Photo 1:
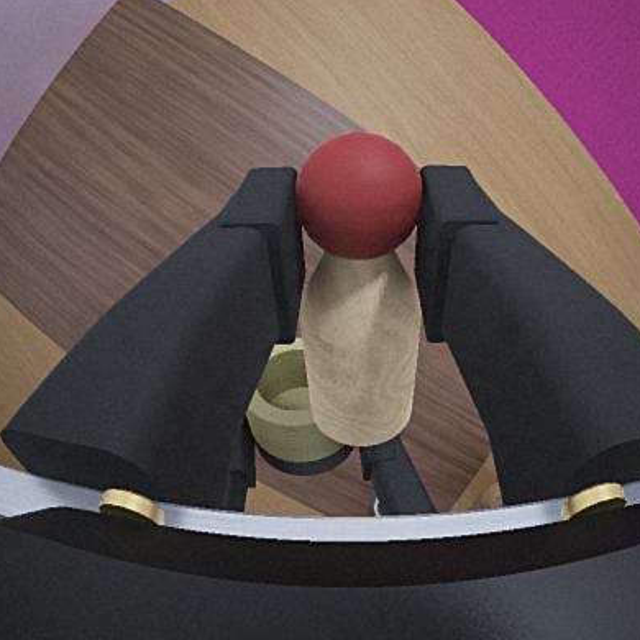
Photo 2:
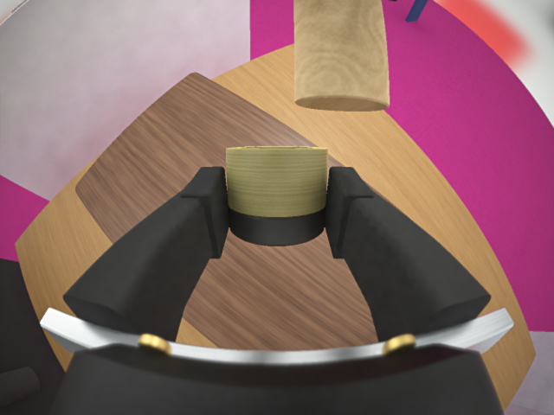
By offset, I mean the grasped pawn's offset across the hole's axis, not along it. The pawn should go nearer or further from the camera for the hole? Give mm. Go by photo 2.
Further, 22.8 mm.
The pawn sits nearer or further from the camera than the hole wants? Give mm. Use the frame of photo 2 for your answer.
Nearer, 22.8 mm.
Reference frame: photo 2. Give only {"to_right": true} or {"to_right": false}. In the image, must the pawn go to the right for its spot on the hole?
{"to_right": false}
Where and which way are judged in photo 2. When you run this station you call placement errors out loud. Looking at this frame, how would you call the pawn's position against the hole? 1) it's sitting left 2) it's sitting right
2
